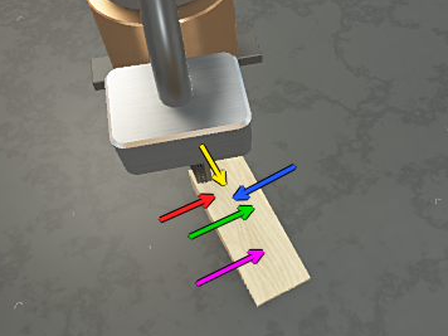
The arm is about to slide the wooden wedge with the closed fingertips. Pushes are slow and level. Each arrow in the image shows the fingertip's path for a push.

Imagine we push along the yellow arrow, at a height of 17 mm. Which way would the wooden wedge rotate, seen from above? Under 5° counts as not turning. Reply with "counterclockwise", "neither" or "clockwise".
neither
